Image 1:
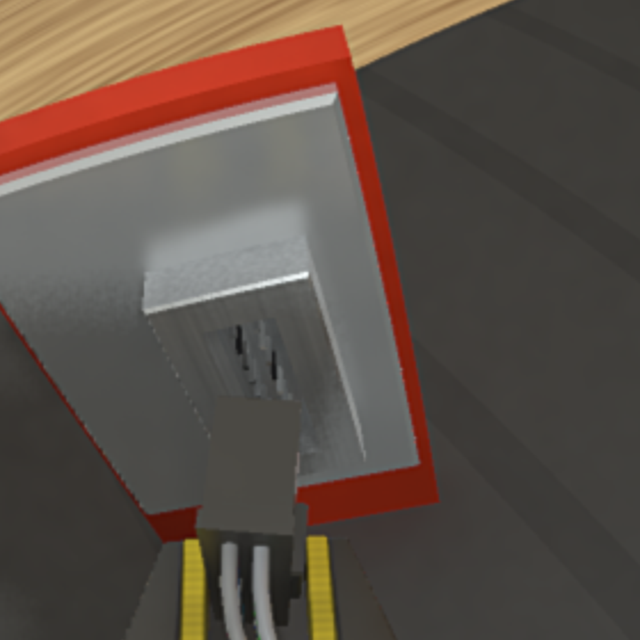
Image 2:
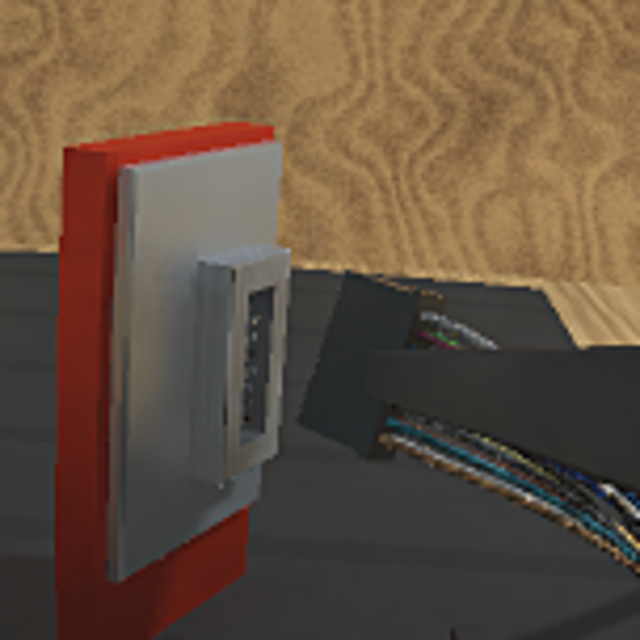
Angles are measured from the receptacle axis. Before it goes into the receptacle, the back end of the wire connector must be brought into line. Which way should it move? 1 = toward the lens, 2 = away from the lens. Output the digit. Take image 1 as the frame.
1

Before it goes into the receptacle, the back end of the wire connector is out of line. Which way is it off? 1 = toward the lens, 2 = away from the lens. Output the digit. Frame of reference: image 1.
2

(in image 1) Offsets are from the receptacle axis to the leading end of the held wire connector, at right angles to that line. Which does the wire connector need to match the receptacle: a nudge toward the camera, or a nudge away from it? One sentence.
It needs a nudge away from the camera.

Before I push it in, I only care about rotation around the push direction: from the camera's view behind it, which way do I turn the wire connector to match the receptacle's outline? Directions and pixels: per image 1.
Counterclockwise

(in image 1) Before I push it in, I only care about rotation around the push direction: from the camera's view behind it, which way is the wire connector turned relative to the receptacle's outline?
Clockwise

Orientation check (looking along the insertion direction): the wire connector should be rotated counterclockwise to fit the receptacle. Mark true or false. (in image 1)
True

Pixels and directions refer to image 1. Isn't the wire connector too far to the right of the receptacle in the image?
No

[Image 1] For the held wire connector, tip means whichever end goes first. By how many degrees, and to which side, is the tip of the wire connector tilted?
8° to the right

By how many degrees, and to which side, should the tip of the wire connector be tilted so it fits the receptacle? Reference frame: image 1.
8° to the left
